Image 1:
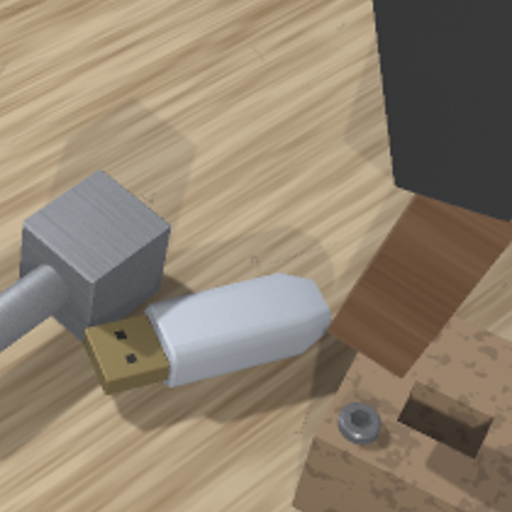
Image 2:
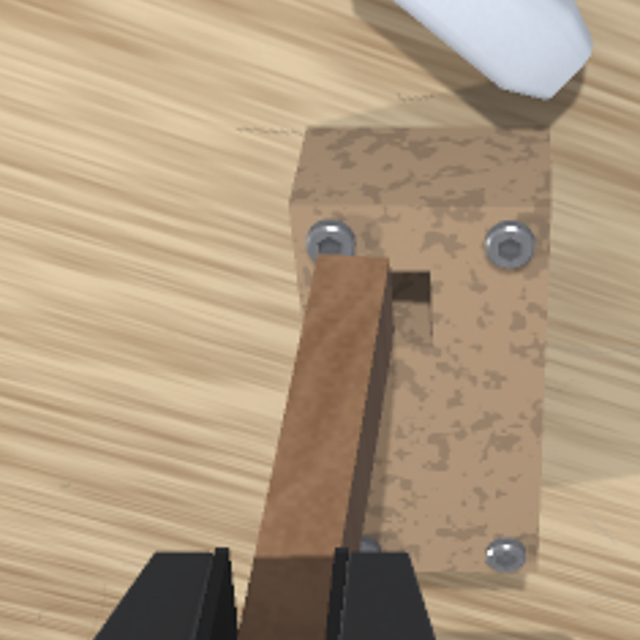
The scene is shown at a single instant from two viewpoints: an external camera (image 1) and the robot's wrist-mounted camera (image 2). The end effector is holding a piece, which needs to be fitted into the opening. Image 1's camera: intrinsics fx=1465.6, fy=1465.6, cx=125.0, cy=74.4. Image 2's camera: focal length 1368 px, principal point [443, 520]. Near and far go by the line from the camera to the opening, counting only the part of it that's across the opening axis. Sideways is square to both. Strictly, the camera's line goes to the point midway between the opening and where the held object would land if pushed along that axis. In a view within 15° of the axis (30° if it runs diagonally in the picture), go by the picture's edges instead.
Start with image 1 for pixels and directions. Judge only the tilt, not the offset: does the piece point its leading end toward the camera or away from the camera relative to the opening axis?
away
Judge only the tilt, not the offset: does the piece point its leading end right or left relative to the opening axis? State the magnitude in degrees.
left, 9.9°
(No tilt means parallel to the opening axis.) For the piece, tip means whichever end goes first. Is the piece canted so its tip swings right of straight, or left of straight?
Left
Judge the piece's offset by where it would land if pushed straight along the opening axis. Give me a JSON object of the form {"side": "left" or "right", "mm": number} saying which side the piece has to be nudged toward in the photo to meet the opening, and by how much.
{"side": "right", "mm": 15.1}
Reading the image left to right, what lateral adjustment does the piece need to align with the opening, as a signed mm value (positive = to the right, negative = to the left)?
+15.1 mm
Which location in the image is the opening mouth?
[445, 419]
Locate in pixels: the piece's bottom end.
[373, 337]
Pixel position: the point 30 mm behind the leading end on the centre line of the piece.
[447, 234]
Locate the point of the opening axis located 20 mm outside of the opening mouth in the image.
[477, 345]
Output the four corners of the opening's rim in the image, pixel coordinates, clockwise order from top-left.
[416, 380], [494, 417], [476, 460], [396, 421]
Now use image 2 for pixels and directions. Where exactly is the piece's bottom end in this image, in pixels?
[358, 288]
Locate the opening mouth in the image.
[399, 309]
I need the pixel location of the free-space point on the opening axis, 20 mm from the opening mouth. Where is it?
[389, 399]
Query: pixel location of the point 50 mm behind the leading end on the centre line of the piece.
[296, 623]
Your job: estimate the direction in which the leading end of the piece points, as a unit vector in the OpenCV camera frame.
[0.10, -0.82, 0.56]
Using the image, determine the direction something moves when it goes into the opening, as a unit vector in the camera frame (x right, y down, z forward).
[0.05, -0.71, 0.70]
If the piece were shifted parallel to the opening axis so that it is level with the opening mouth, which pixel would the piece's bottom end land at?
[368, 221]
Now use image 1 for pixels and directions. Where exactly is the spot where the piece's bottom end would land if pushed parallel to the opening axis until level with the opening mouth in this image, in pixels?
[353, 394]
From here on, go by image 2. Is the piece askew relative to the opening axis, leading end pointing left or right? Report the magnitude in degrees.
right, 1.4°
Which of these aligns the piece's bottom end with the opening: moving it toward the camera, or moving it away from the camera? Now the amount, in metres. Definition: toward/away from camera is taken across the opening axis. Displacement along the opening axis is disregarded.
away, 0.0141 m
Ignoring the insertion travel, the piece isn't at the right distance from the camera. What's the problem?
It's too close to the camera.
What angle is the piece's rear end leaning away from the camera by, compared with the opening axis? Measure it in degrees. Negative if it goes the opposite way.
10.5
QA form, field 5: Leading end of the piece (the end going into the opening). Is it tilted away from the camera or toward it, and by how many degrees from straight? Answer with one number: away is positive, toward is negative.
-10.5°
